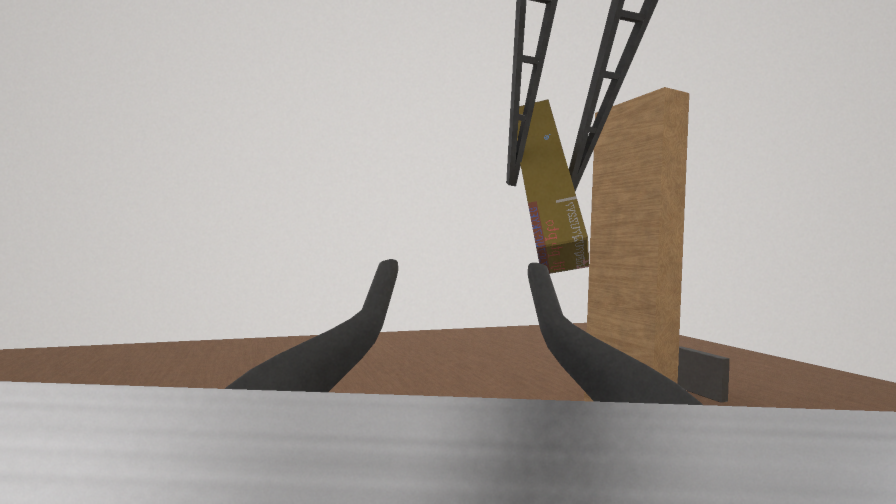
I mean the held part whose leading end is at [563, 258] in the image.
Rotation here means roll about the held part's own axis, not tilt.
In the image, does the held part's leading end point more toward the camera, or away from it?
toward
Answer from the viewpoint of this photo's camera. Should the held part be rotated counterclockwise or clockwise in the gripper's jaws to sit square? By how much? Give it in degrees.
clockwise, 26 degrees
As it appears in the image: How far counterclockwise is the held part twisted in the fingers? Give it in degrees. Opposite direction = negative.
+26
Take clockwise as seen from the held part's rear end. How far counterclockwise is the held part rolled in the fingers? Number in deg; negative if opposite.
-26
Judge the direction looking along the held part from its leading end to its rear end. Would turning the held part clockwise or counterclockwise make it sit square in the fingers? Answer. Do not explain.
clockwise
